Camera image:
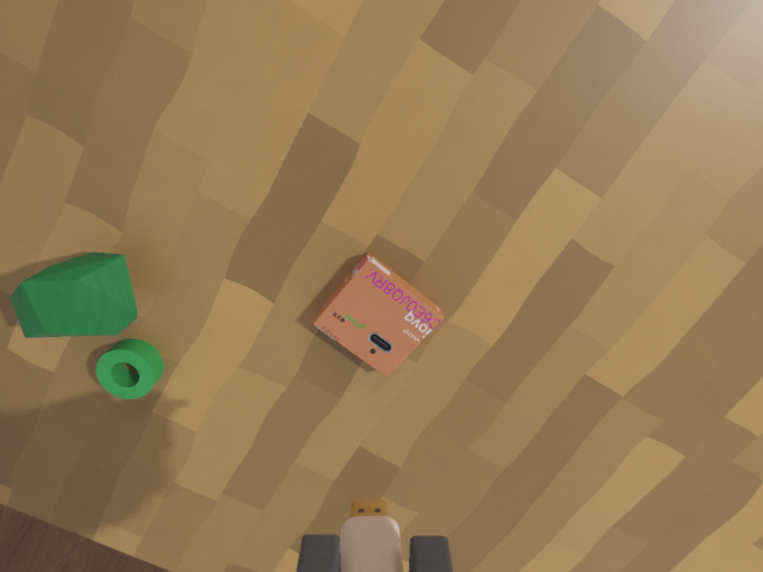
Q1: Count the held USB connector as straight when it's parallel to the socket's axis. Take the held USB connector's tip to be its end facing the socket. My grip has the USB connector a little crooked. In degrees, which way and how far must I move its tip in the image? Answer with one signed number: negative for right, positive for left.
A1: -3.0°

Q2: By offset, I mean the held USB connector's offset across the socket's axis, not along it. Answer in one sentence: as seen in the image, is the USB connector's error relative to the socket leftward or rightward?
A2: Its error is leftward.

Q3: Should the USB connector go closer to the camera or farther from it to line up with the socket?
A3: Closer

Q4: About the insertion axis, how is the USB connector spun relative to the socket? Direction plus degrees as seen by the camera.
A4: CCW 38.6°

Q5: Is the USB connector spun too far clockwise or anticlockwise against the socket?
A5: anticlockwise
